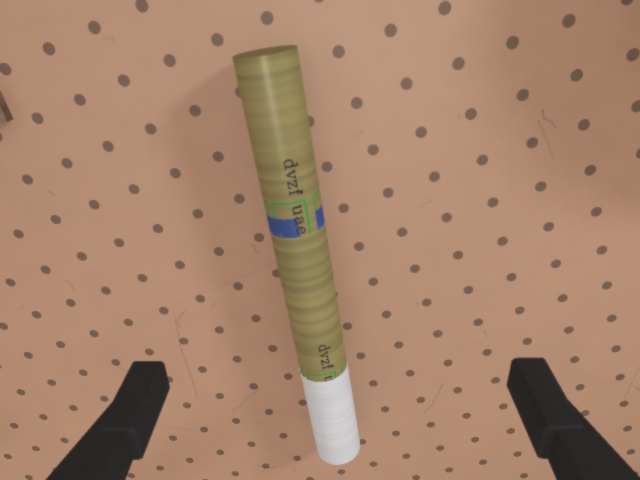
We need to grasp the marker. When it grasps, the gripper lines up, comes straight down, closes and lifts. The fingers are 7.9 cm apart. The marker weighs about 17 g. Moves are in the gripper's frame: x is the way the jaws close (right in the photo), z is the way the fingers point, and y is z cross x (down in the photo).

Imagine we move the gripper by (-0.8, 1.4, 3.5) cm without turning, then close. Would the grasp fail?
Yes.

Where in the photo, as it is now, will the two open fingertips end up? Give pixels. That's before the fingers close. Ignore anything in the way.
(184, 329) and (440, 326)

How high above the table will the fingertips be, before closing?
1.3 cm

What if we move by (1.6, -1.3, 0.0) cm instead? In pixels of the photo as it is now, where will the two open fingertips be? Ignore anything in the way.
(228, 330) and (590, 326)

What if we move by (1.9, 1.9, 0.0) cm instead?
(256, 430) and (574, 428)

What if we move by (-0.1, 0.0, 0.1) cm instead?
(166, 371) and (503, 368)

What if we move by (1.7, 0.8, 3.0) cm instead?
(259, 323) and (529, 320)
